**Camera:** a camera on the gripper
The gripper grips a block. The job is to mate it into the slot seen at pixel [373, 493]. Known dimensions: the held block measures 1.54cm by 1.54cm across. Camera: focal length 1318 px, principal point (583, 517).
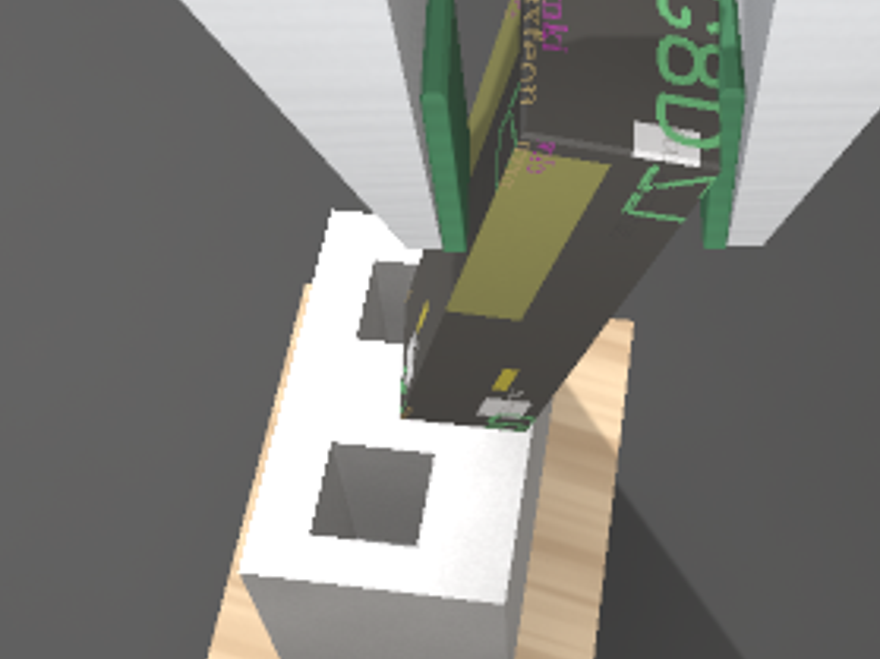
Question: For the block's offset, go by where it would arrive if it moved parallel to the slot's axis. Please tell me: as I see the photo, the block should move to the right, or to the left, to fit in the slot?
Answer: To the left
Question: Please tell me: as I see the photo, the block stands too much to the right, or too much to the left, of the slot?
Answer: Too much to the right
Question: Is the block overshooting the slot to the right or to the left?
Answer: right
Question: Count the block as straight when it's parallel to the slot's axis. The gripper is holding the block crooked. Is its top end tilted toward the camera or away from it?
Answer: toward
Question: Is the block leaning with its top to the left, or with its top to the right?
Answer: Top to the right
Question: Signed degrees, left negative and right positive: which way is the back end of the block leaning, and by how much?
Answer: +11°
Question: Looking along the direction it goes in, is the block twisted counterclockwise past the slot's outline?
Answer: Yes.
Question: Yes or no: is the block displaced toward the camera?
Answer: Yes
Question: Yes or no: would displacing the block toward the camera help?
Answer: No
